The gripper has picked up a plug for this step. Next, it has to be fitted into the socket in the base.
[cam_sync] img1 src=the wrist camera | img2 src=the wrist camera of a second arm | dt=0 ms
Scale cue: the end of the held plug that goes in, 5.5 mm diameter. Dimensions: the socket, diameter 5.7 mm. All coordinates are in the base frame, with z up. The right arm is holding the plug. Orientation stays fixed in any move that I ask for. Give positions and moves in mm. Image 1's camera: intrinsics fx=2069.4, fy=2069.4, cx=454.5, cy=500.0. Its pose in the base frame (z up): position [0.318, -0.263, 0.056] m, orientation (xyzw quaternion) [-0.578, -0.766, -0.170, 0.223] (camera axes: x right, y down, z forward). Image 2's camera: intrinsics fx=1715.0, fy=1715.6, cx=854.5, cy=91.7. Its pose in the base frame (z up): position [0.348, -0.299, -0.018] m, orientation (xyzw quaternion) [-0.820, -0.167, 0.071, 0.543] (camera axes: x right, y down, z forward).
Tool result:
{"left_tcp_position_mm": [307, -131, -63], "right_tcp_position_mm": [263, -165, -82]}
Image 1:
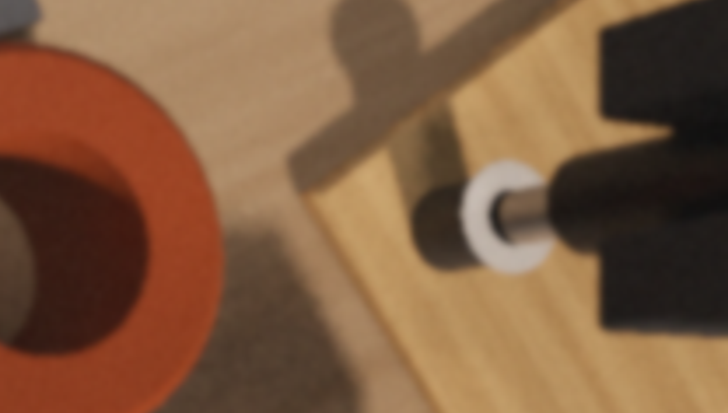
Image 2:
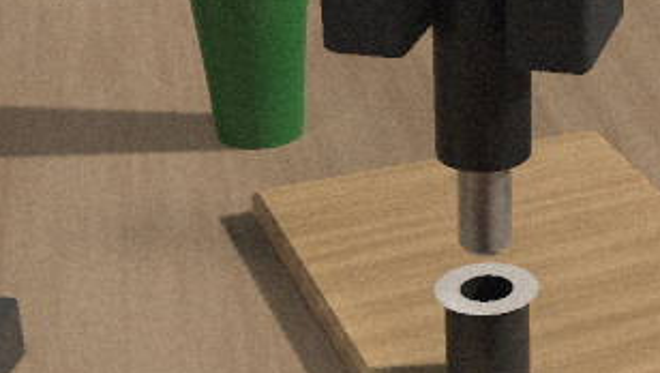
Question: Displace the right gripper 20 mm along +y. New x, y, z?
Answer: [263, -145, -82]
